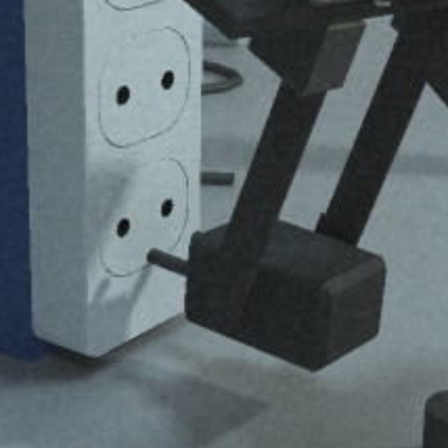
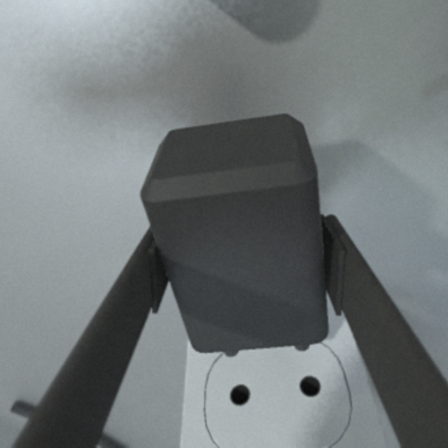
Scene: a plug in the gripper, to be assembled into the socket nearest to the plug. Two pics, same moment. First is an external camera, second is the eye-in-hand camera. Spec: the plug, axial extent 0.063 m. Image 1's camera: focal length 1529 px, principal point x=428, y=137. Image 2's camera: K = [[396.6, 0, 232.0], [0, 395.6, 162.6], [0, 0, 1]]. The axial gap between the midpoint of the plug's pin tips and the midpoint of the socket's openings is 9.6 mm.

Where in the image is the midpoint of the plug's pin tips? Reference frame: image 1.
x=172, y=245

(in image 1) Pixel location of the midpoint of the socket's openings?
x=145, y=217

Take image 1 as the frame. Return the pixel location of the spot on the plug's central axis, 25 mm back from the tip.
x=243, y=272

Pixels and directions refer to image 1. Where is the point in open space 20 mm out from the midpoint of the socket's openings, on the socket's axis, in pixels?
x=201, y=234

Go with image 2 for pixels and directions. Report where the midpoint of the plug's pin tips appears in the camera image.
x=266, y=348

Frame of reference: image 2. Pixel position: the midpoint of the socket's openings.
x=274, y=390

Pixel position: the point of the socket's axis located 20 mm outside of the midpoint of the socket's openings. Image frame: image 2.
x=264, y=347

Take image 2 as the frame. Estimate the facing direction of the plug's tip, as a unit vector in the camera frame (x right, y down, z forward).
[0.17, 0.86, 0.49]

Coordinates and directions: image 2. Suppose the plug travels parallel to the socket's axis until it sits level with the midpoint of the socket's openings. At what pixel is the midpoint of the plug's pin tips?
x=271, y=368

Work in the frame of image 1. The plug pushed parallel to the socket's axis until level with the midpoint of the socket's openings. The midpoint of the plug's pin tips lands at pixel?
x=146, y=237

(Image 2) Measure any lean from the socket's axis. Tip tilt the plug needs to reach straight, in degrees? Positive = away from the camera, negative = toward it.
+3°

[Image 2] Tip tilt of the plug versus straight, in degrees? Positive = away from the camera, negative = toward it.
-3°

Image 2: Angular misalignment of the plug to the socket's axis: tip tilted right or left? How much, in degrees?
Left, 1°

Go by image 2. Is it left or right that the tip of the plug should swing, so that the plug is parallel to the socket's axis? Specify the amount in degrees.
Right, 1°

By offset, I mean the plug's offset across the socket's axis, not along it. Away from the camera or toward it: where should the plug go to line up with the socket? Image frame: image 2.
Toward it

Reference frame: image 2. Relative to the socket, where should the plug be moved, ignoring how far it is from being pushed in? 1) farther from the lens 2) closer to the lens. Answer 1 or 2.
2

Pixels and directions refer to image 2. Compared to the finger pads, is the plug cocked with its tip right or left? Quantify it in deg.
Right, 9°

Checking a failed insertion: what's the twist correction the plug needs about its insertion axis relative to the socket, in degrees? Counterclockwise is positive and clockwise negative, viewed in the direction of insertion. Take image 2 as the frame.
2°

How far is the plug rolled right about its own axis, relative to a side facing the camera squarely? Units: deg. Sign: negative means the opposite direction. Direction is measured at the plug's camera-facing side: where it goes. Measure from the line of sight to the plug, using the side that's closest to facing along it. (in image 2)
-7

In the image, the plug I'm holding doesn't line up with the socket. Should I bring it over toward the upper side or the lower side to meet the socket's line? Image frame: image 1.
upper

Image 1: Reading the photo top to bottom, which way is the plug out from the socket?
Toward the bottom
